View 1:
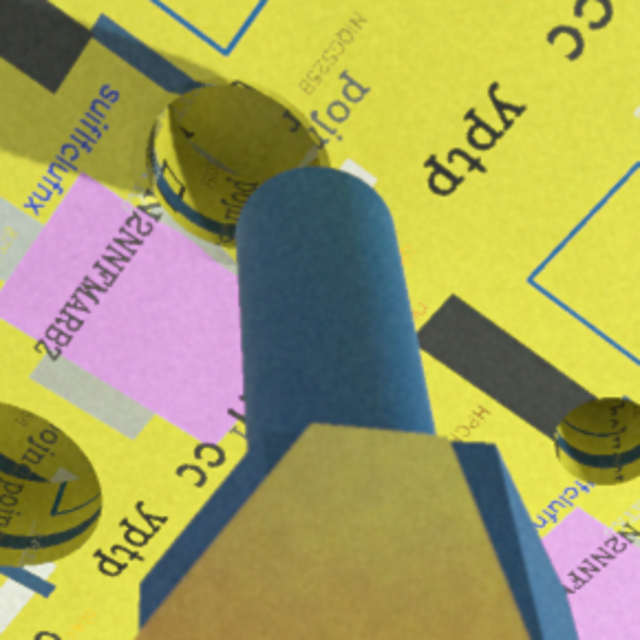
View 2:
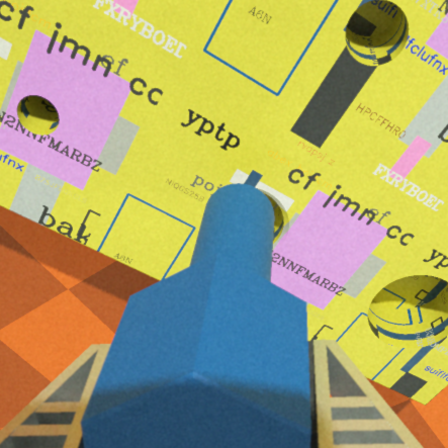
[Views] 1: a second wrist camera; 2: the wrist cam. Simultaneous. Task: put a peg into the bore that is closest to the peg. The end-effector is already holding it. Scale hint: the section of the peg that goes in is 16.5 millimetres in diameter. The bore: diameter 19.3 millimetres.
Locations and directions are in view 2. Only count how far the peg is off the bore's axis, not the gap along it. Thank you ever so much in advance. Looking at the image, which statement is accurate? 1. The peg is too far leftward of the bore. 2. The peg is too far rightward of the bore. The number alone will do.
1
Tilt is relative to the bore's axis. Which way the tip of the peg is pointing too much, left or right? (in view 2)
It points too much to the right.
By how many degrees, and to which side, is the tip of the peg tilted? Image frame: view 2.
2° to the right
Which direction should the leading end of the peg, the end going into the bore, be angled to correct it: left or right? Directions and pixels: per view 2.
left
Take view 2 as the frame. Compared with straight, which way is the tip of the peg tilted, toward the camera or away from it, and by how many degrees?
Away from the camera, 9°
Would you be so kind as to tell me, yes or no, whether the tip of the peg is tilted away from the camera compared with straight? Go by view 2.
Yes
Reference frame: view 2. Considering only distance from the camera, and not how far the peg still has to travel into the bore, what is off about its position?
It is too close to the camera
